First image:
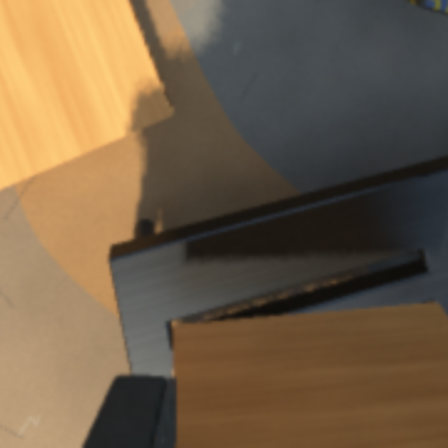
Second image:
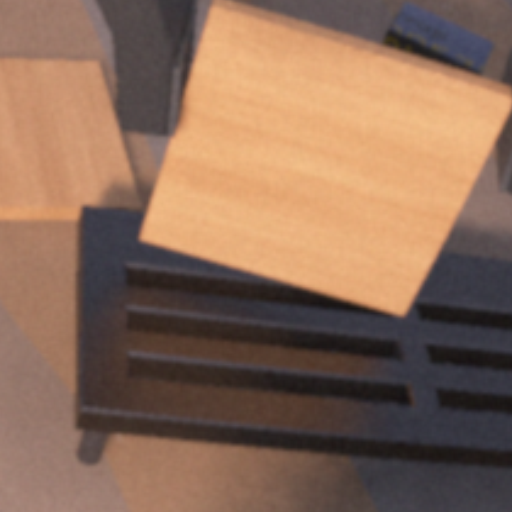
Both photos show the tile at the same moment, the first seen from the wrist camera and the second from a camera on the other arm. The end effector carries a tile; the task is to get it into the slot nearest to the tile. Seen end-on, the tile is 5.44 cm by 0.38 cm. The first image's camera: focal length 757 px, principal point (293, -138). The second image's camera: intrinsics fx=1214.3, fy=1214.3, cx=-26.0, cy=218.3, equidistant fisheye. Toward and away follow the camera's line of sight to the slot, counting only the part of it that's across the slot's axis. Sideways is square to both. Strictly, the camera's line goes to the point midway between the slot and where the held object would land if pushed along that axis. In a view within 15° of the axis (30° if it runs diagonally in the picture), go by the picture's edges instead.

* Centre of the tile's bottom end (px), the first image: (309, 322)
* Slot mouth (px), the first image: (302, 297)
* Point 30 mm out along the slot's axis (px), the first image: (331, 395)
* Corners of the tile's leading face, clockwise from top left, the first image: (172, 324), (437, 301), (437, 320), (172, 344)
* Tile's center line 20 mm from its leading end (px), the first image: (330, 385)
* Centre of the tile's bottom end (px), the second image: (274, 272)
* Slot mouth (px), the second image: (263, 290)
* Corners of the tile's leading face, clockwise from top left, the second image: (142, 227), (403, 303), (403, 316), (139, 239)
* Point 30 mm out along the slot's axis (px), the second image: (309, 181)
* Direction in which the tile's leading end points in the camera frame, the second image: [-0.14, 0.72, 0.68]
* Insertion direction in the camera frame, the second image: [-0.11, 0.71, 0.70]
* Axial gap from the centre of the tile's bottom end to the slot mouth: 7 mm
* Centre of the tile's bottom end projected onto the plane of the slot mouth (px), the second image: (264, 295)
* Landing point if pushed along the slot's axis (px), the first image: (303, 303)
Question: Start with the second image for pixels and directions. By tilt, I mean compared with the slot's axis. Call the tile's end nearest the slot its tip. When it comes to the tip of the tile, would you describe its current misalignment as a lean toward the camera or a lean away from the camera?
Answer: Toward
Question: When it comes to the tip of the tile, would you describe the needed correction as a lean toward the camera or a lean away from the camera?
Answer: Away
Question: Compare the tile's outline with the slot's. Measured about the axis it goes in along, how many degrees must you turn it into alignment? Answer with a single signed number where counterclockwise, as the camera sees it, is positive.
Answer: +11.8 degrees
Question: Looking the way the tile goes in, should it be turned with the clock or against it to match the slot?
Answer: Against it
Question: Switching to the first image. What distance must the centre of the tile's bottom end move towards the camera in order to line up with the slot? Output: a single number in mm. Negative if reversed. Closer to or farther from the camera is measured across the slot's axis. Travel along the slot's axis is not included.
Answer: 1
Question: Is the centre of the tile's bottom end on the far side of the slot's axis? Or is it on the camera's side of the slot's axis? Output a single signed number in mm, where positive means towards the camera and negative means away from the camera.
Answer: -1
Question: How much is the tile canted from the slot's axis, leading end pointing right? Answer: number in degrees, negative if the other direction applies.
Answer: -1.4
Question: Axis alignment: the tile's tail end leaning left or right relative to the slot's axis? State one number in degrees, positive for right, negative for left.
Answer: 1.4
